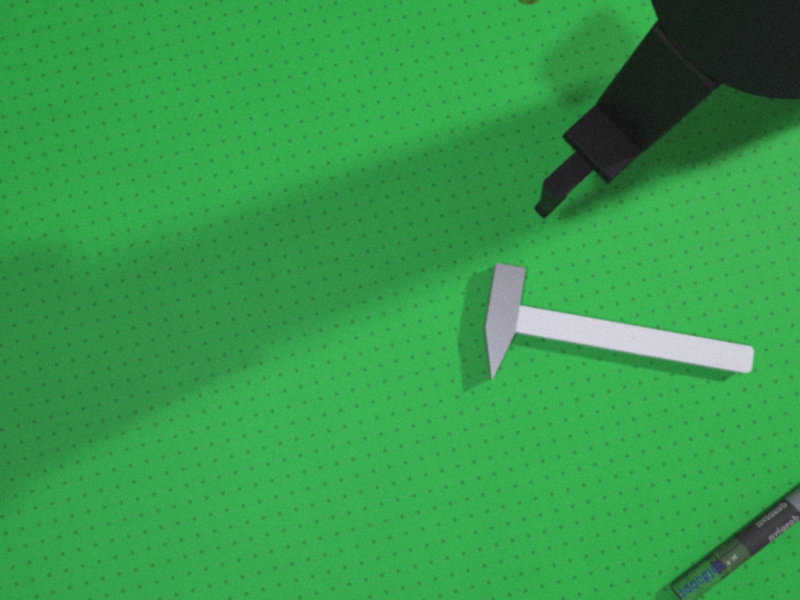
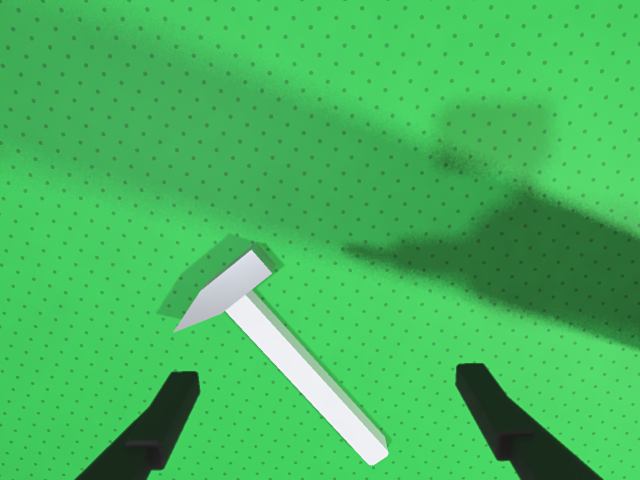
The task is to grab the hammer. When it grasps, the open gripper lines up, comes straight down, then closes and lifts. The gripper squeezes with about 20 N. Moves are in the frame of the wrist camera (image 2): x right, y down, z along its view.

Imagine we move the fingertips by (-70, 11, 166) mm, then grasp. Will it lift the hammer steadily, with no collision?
Yes
